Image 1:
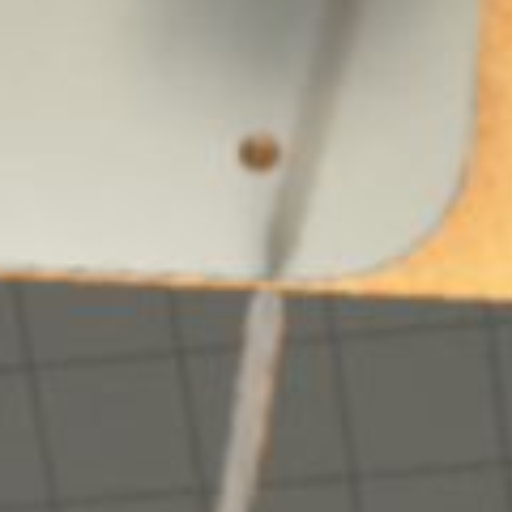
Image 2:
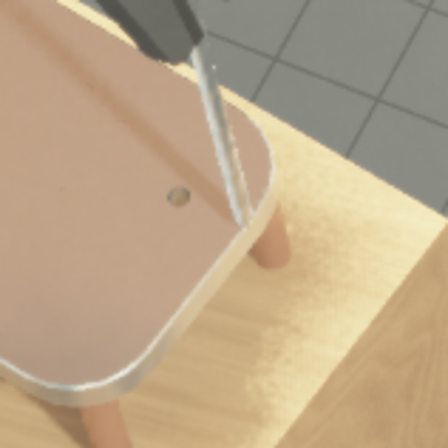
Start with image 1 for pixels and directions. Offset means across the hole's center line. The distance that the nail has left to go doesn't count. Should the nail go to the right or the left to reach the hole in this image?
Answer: The left

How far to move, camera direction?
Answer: 10.0 mm toward the camera.
